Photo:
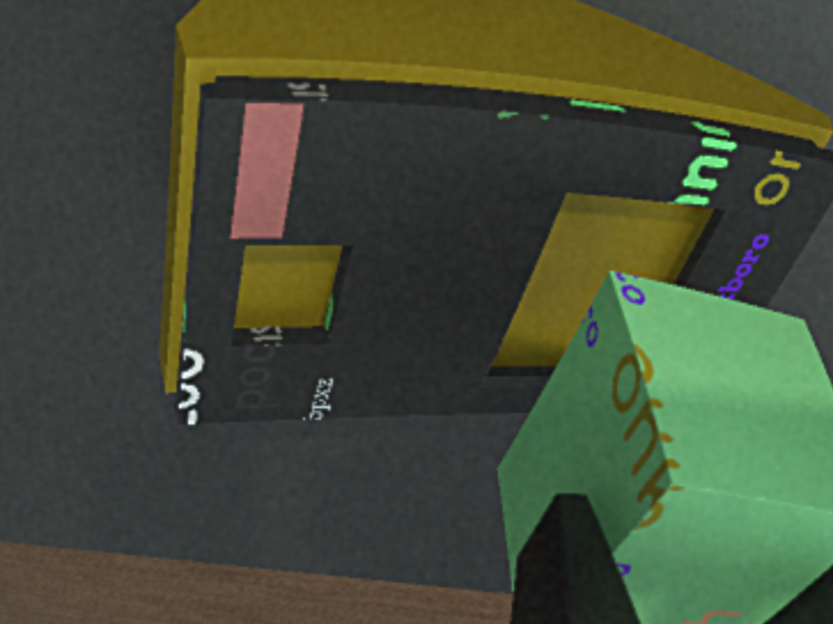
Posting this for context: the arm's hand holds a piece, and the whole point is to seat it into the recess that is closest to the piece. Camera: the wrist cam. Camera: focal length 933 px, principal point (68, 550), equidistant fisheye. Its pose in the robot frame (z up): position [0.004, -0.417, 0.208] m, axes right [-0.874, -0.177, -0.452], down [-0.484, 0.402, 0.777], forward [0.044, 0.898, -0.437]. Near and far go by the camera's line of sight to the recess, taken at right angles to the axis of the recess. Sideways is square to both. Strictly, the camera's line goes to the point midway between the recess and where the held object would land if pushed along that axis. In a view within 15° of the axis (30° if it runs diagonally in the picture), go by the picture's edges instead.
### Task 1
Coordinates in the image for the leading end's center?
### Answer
(644, 397)

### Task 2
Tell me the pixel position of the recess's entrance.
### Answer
(607, 301)

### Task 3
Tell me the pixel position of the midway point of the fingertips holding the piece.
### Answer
(668, 526)

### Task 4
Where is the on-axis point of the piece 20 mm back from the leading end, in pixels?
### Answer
(669, 492)

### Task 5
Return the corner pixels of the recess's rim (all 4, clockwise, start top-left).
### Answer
(570, 199), (730, 216), (632, 382), (488, 382)

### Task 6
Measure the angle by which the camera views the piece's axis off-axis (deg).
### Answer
53

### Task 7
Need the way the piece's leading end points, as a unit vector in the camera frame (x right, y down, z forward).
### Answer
[0.13, -0.86, 0.49]

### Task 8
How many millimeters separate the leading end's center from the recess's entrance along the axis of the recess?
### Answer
37.5 mm

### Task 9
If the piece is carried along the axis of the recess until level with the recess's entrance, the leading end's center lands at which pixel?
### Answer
(569, 250)

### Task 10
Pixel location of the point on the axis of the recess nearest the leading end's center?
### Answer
(676, 443)

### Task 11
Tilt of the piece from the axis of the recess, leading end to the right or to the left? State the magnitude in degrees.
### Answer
8° right

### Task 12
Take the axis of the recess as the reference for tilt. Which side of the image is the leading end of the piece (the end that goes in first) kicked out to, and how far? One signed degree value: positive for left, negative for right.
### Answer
-8°

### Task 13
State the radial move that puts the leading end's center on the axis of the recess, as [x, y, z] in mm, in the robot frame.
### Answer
[-16.2, 10.3, -7.6]

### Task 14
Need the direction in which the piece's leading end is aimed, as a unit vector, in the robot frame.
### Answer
[0.32, 0.07, -0.94]

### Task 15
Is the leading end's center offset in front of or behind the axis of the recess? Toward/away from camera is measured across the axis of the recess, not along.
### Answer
in front

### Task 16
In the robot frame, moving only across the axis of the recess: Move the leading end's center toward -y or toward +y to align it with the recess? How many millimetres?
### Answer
10.3 mm +y

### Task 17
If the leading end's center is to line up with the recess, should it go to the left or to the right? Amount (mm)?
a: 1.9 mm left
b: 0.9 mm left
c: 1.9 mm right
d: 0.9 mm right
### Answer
c
